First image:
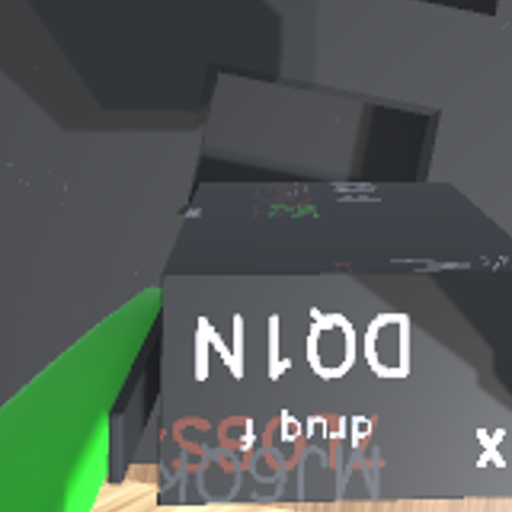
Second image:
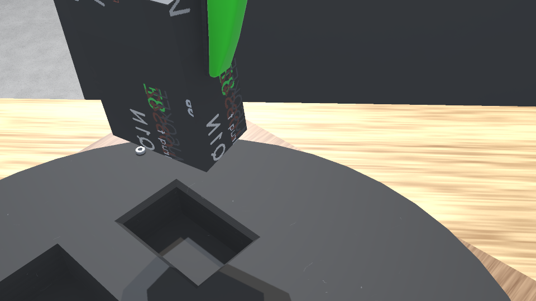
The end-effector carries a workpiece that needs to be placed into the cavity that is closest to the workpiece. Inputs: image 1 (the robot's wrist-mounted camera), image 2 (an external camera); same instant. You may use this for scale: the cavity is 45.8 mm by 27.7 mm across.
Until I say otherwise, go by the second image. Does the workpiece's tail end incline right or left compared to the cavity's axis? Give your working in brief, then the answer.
Leading end at (179, 132)
50 mm back along its center line: (147, 7)
If it were straight, that would be at (153, 4)
The difference has a component of 6.5 px left
At about 3.36 px/mm, that's 6.5 / 3.36 = 1.9 mm
Its tail end leans asin(1.9 / 50) = 2° that way, so its leading end points right
=> left
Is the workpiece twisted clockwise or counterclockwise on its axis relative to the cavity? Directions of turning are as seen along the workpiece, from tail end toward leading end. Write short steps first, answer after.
Across its leading end, its midline runs from (157, 153) to (199, 113)
Matched to the cavity, that would run from (153, 150) to (204, 115)
So it's rolled about 11° counterclockwise
=> counterclockwise
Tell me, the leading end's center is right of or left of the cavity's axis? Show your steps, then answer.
Leading end at (179, 132), cavity at (185, 228)
Gap along the axis ≈ 41.4 mm
Pushed straight in, it lands at (196, 214)
Its miss has a component of 13.3 px right
Scale that way ≈ 2.6 px/mm
Offset = 13.3 / 2.6 = 5.1 mm
=> right
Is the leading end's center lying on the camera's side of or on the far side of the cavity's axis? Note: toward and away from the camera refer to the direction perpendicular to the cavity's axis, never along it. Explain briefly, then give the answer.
Leading end at (179, 132), cavity at (185, 228)
Gap along the axis ≈ 41.4 mm
Pushed straight in, it lands at (196, 214)
Its miss has a component of 11.9 px away from the camera
Scale that way ≈ 1.84 px/mm
Offset = 11.9 / 1.84 = 6.5 mm
=> far side
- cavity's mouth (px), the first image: (309, 160)
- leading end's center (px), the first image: (324, 254)
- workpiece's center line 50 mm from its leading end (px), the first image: (348, 350)
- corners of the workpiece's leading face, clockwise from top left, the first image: (199, 182), (448, 181), (449, 326), (197, 329)
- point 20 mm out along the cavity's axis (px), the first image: (313, 179)
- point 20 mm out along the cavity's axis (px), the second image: (177, 191)
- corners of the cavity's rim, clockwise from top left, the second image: (121, 220), (175, 183), (252, 237), (197, 282)
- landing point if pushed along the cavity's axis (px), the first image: (315, 200)
